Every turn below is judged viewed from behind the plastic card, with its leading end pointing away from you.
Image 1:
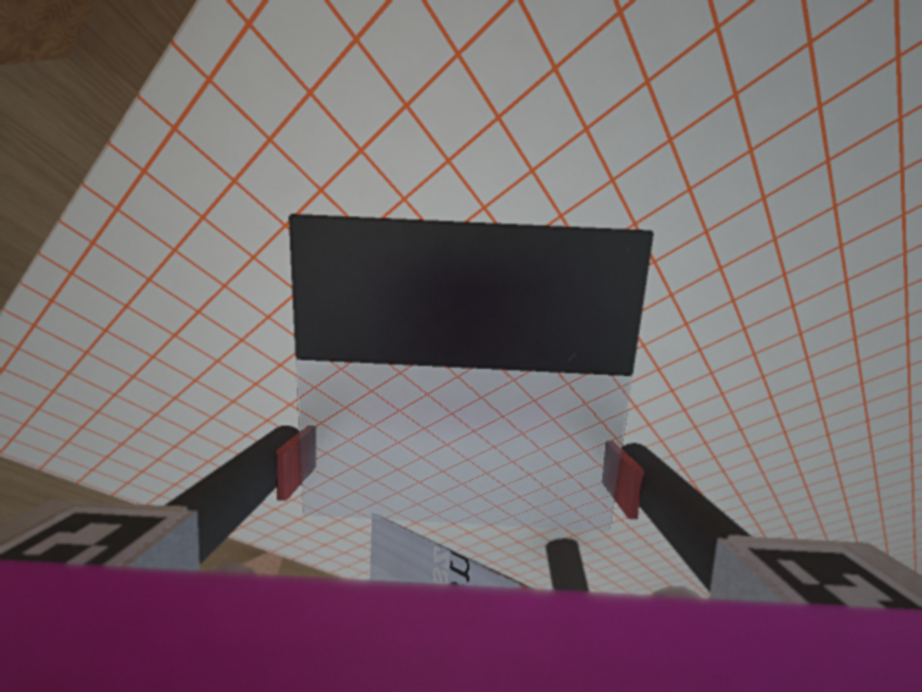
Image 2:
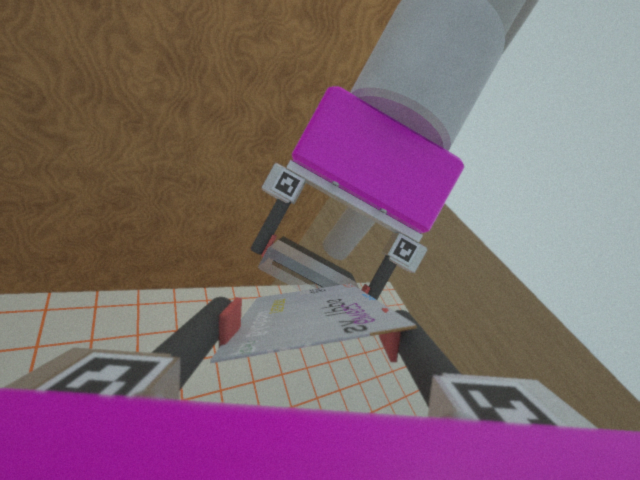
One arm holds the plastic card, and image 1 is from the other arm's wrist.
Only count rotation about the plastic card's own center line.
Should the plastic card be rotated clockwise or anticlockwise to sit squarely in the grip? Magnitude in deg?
clockwise, 12°

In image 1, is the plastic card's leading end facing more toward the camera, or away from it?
toward

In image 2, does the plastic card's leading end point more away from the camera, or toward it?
away

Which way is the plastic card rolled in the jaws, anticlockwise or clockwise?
anticlockwise
